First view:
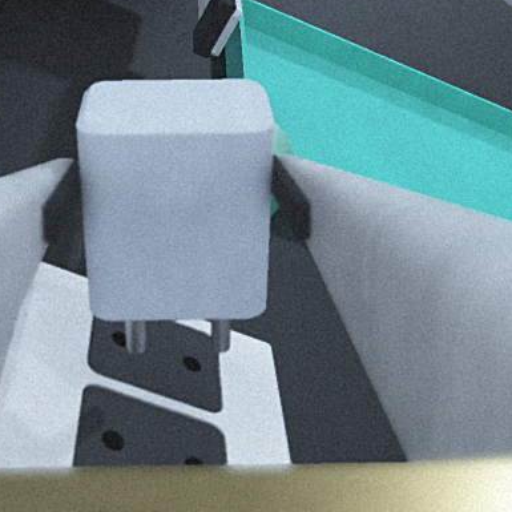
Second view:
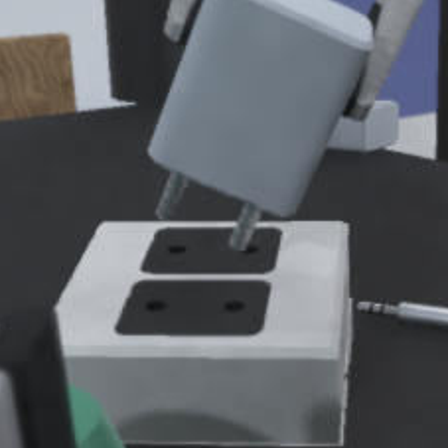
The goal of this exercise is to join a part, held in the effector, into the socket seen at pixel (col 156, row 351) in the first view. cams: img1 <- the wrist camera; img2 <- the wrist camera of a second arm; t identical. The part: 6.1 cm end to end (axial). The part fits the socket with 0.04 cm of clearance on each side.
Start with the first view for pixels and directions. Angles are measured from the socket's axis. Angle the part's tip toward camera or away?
toward
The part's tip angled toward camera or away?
away
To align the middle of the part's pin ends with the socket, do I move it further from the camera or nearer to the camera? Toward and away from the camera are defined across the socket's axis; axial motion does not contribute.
further
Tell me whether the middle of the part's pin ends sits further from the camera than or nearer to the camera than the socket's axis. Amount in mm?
nearer, 12.4 mm
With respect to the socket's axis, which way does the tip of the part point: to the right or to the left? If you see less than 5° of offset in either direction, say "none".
right
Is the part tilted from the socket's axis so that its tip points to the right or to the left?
right
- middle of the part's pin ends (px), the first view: (178, 348)
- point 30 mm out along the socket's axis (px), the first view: (209, 259)
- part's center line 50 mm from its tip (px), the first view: (175, 151)
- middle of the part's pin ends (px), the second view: (200, 232)
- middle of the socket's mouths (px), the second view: (195, 306)
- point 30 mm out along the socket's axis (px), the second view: (183, 189)
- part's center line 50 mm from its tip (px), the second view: (278, 44)
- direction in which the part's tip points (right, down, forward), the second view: [-0.39, 0.76, 0.51]
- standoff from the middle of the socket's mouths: 13.4 mm
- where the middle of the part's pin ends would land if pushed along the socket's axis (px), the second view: (204, 281)
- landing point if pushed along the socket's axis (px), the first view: (154, 390)
